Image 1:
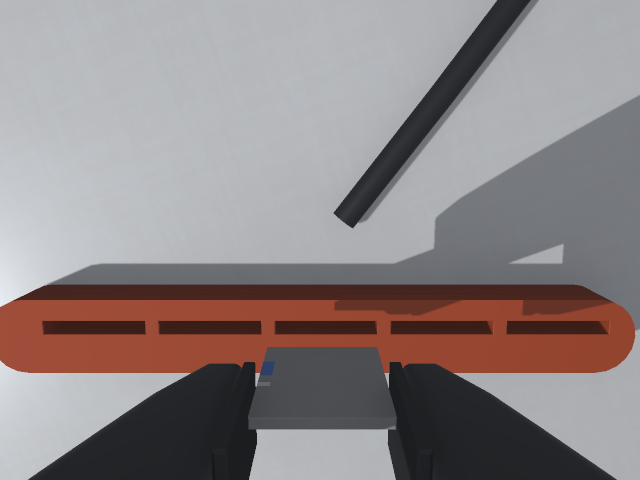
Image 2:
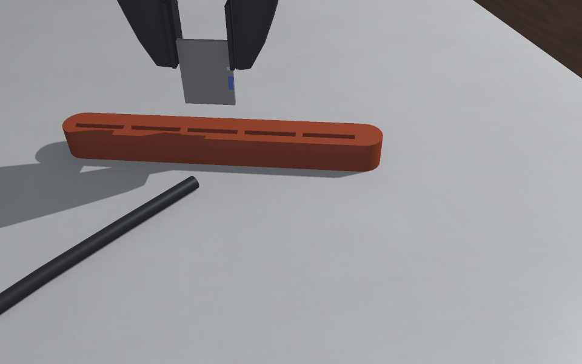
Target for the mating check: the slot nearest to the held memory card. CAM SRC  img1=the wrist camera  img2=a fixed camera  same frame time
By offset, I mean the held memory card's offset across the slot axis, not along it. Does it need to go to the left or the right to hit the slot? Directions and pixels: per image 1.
right
